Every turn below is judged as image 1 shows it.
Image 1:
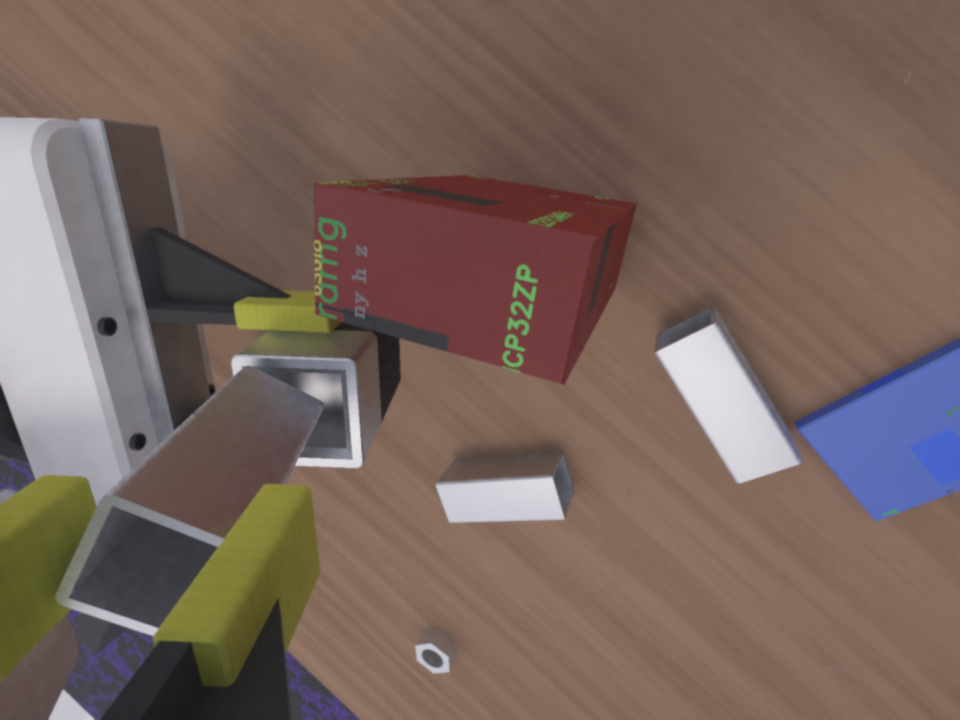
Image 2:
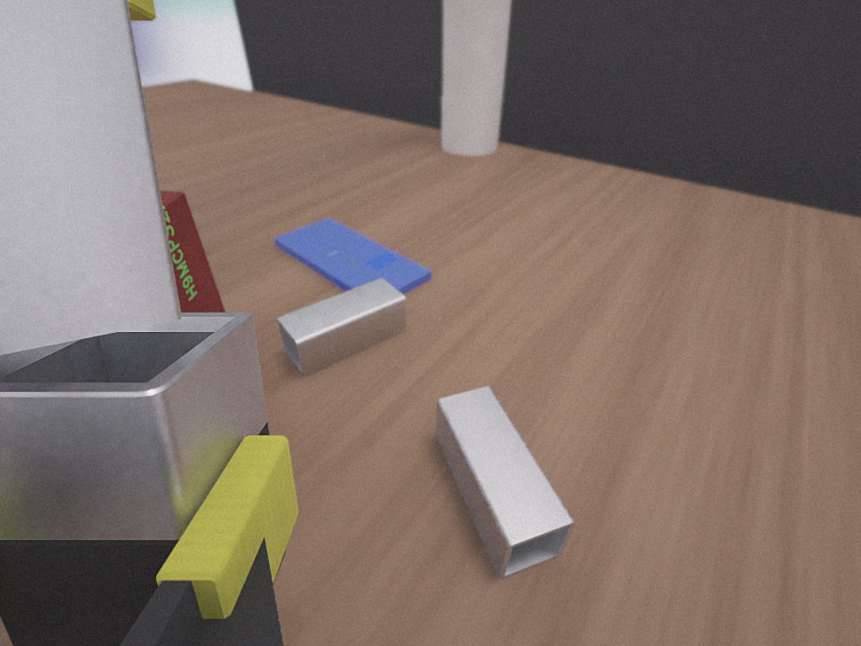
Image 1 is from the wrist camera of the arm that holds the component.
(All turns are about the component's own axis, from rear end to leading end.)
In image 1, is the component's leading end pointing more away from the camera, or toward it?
away
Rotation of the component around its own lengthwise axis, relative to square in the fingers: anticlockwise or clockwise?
clockwise
